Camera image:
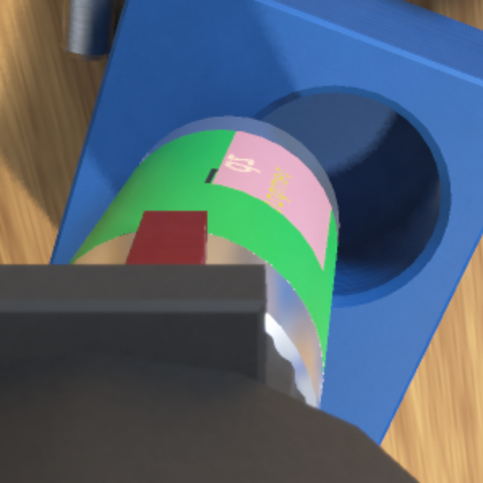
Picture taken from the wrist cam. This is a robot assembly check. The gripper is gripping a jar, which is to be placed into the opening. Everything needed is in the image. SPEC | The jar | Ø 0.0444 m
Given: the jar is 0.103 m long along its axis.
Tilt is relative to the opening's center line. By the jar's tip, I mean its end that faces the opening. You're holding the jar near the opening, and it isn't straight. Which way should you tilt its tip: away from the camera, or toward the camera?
toward
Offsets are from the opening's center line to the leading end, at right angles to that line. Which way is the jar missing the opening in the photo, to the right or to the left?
It's missing it to the left.
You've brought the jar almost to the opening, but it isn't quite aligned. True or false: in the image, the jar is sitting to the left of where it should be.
True
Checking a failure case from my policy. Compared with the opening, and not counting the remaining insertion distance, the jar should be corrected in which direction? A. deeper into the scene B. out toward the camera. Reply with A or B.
B
